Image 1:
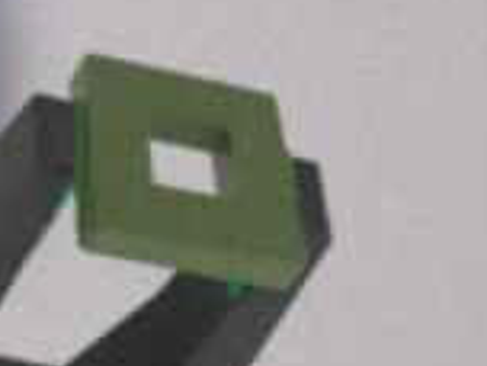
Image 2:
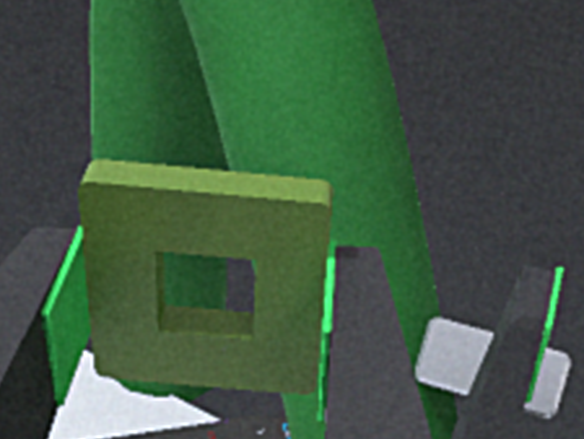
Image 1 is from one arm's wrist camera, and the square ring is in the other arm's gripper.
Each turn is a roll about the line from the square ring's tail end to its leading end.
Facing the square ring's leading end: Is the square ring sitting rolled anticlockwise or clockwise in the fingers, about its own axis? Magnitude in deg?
2° anticlockwise

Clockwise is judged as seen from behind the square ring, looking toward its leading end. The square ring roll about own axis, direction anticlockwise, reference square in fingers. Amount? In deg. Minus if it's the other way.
-2

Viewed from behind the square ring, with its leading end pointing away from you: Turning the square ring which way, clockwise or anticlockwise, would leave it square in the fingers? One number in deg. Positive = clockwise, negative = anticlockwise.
-2
